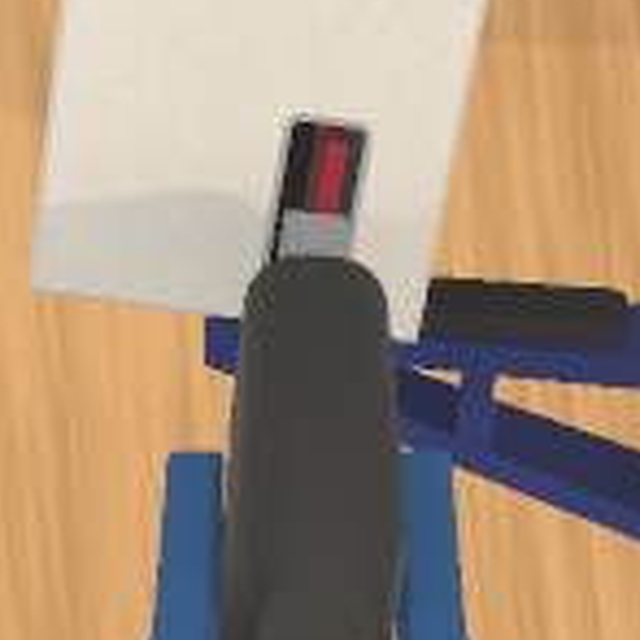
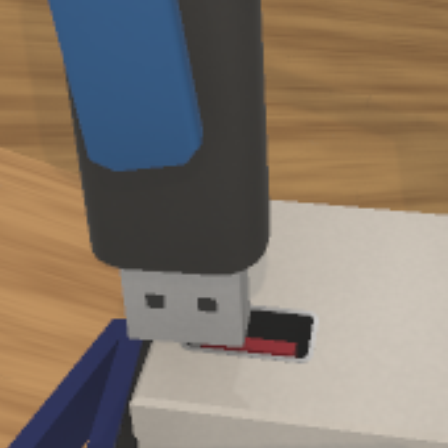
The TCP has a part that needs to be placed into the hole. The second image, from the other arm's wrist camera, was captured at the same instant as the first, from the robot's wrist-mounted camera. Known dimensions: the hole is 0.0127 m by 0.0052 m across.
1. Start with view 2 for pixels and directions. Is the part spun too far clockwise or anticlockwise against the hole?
anticlockwise
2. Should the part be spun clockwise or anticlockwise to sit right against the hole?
clockwise
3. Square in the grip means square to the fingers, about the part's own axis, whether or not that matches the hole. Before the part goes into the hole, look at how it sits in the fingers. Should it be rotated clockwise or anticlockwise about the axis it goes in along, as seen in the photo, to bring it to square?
It should be rotated anticlockwise.
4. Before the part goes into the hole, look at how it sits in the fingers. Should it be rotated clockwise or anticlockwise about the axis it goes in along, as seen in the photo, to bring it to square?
It should be rotated anticlockwise.
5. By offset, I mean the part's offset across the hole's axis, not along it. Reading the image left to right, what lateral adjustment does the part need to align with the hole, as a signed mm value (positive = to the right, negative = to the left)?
+6.1 mm
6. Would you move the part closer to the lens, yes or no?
Yes
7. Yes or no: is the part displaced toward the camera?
No
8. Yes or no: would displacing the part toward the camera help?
Yes
